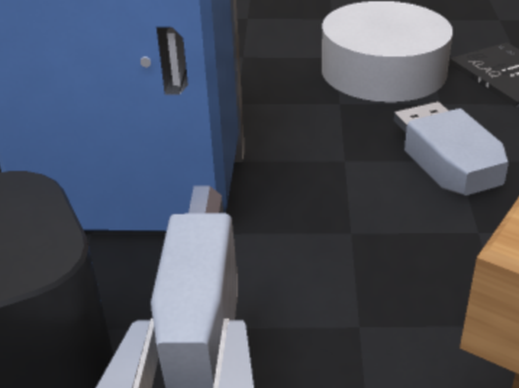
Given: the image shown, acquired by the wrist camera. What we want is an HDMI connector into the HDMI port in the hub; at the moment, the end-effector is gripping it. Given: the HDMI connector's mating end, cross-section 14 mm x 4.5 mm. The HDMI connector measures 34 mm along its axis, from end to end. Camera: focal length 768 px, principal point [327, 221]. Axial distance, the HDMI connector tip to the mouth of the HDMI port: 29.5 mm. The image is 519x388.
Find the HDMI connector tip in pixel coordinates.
[211, 216]
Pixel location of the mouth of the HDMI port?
[173, 61]
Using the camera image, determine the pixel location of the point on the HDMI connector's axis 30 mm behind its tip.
[190, 348]
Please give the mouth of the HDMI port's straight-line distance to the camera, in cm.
15.4 cm
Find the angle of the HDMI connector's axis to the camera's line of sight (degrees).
41°
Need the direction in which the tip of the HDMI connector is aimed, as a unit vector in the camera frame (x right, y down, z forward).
[-0.01, -0.65, 0.76]
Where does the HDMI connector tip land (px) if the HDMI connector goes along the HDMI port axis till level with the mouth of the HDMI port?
[227, 127]
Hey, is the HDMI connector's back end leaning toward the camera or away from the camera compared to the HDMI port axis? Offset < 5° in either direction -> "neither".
neither
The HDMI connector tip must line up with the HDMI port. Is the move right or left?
left
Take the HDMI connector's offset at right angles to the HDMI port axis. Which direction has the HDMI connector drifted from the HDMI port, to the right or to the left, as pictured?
It has drifted to the right.
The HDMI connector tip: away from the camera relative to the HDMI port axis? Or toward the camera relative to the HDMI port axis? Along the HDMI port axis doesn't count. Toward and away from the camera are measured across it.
away
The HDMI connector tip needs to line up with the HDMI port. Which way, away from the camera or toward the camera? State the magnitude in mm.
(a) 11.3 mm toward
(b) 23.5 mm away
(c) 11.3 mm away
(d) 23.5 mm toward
a
